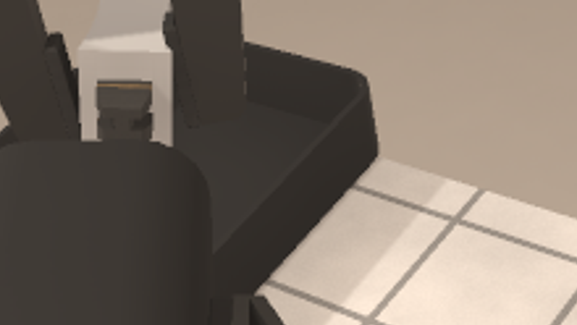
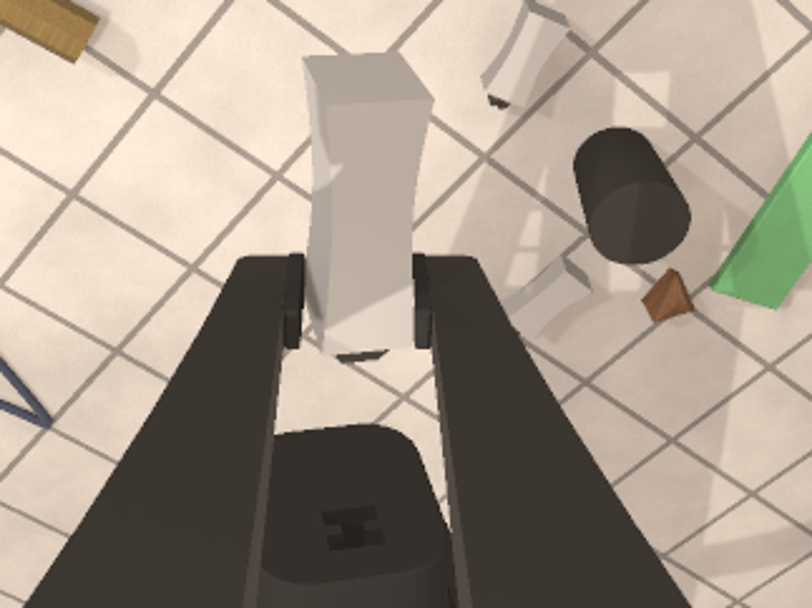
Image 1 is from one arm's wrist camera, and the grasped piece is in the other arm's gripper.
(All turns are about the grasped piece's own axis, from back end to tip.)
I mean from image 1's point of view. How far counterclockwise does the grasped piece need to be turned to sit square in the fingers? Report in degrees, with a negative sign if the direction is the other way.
+12

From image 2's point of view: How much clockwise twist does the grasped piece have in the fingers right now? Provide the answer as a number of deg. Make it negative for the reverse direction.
-12

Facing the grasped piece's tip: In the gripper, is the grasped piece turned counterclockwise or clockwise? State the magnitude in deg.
12° clockwise

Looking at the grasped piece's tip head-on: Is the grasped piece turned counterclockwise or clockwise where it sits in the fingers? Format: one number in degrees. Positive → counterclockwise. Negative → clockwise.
-12

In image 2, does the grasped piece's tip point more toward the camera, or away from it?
Away
